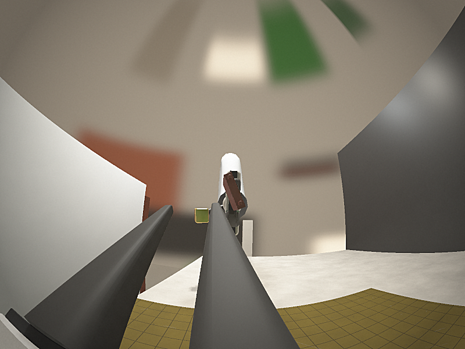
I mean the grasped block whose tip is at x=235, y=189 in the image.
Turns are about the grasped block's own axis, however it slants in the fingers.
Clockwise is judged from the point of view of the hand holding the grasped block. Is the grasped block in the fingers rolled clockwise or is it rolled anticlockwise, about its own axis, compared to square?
Clockwise
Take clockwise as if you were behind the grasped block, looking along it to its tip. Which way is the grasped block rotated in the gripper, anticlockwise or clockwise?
Clockwise
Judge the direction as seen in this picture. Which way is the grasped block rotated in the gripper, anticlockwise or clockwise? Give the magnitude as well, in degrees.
Anticlockwise, 24°
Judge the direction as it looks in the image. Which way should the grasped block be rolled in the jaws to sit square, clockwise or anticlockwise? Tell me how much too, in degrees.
Clockwise, 24°
